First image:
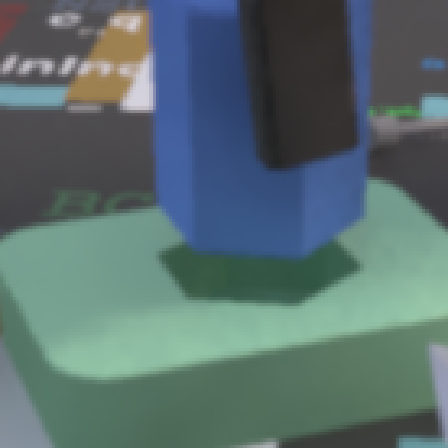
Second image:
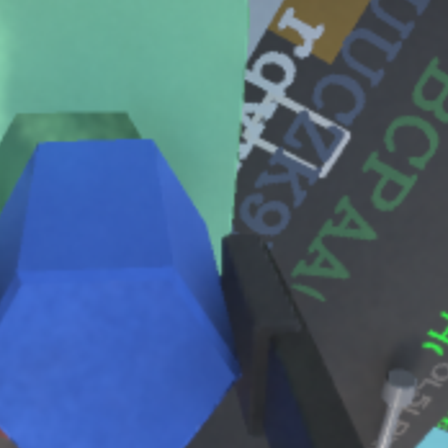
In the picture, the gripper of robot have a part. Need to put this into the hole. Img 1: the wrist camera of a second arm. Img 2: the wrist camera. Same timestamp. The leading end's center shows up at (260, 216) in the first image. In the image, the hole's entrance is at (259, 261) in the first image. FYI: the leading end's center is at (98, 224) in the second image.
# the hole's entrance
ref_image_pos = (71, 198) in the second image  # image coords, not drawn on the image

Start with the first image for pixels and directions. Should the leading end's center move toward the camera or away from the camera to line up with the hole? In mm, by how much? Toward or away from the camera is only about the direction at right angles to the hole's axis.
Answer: toward, 5 mm

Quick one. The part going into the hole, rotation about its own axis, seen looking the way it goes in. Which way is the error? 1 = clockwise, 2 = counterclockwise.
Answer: 2

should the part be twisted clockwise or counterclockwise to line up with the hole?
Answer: clockwise

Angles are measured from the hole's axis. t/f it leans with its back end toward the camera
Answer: true

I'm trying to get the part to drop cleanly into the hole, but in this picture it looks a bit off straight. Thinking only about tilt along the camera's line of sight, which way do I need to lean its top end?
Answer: Away from the camera
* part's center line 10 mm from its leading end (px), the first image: (260, 171)
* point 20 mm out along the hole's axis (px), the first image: (257, 168)
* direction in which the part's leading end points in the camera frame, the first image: [-0.02, 0.84, 0.54]
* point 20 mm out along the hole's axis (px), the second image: (75, 246)
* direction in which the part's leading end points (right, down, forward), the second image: [-0.03, -0.52, 0.86]
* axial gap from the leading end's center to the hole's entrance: 7 mm
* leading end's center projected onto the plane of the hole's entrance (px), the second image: (96, 207)
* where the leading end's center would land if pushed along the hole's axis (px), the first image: (261, 249)
